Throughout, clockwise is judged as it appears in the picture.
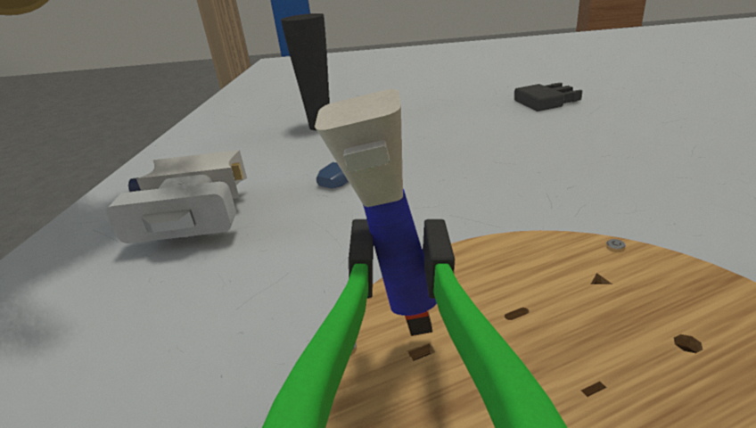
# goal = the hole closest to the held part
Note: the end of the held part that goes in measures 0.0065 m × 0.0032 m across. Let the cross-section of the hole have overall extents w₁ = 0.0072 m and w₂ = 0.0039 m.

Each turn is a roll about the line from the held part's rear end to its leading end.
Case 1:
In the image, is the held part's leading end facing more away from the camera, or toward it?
away
